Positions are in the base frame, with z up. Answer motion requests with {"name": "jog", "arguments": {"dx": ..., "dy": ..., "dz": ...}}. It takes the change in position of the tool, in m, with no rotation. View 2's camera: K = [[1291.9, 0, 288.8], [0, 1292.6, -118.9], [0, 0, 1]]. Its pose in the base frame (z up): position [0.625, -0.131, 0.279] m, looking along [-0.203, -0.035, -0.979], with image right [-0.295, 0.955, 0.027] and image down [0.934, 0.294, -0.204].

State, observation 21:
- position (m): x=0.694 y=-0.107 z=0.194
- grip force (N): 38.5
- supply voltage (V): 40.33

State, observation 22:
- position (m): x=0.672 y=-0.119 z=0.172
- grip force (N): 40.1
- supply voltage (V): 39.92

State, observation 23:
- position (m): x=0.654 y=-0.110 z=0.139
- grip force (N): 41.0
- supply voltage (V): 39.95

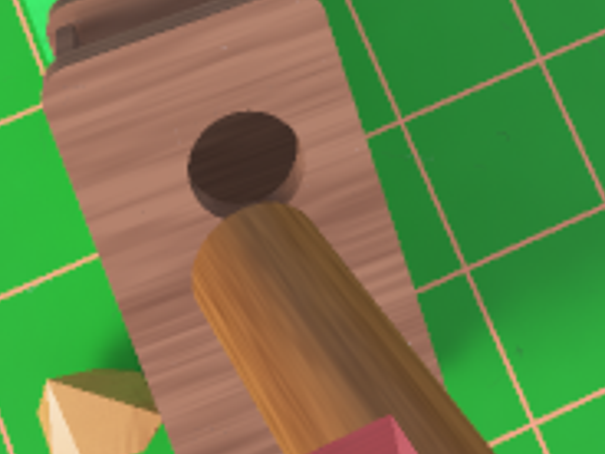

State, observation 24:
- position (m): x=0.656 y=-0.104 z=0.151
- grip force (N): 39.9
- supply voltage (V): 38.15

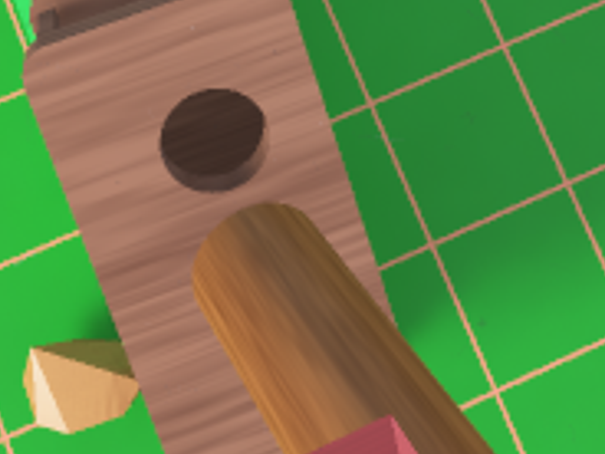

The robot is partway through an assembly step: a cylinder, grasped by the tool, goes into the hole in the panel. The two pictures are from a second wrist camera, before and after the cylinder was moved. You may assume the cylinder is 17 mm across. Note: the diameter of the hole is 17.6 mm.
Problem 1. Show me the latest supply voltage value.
38.15 V
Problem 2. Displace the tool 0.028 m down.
{"name": "jog", "arguments": {"dx": 0.000, "dy": 0.000, "dz": -0.028}}
